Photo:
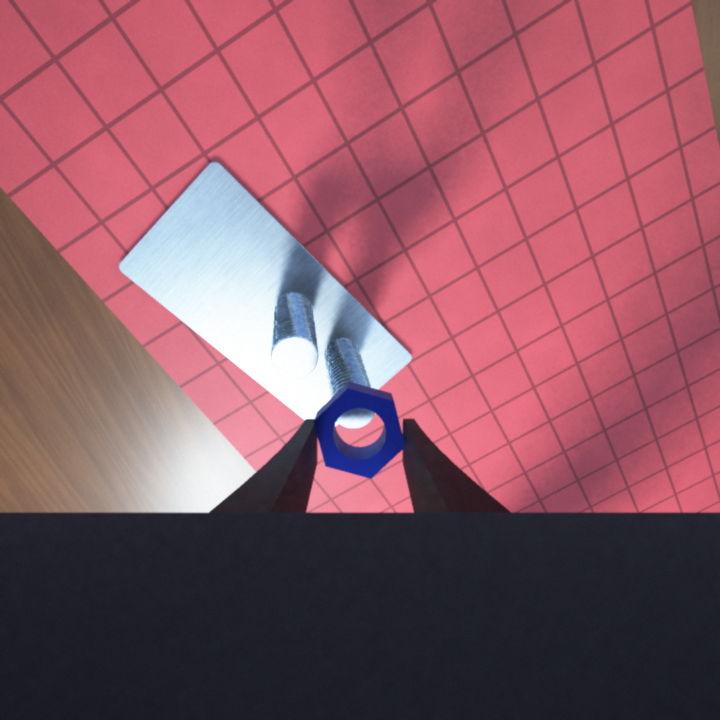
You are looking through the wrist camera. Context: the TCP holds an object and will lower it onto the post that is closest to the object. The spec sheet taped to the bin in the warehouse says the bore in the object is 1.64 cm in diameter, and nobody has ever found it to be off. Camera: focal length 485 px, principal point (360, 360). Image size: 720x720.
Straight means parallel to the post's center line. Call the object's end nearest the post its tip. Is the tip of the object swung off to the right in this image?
Yes.
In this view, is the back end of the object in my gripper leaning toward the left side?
Yes
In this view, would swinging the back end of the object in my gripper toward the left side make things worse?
Yes
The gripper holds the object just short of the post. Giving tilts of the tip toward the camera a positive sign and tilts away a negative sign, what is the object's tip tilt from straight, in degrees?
-19°
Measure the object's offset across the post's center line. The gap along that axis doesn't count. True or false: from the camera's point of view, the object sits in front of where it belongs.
False
